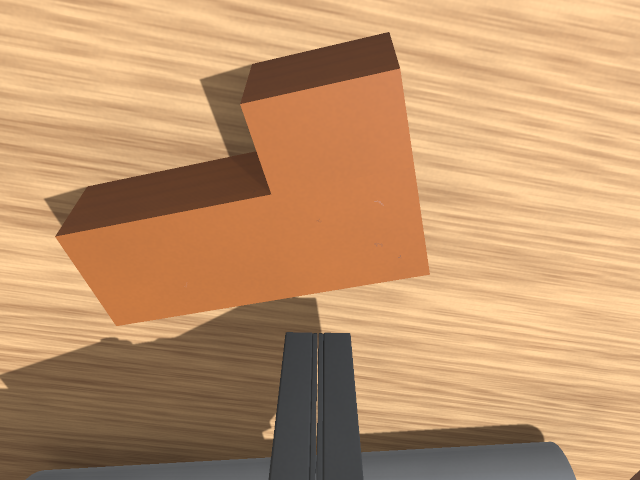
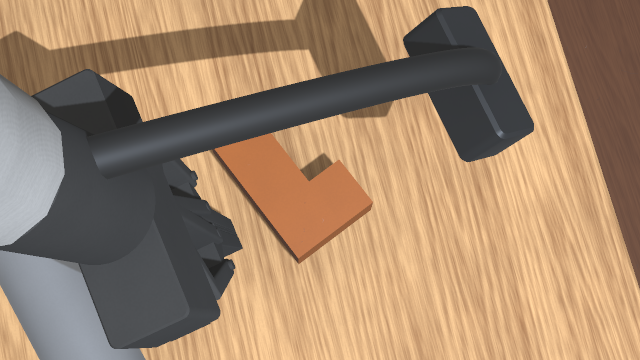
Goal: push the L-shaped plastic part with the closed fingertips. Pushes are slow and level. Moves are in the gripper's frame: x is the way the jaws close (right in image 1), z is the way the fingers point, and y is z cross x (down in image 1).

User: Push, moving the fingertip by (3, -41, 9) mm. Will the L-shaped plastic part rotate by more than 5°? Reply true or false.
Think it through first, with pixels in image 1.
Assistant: The push goes from (317, 353) to (332, 219).
In image 1, it goes mostly up.
The center of mass is at (266, 208). Projected to the push's height, it's at (264, 218).
The push's line passes right of the center of mass.
Pushing up, right of the center of mass, turns it counterclockwise.
Answer: true

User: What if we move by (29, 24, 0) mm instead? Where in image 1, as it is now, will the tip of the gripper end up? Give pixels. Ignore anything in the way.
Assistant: (419, 393)

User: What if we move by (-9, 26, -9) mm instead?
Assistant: (285, 425)
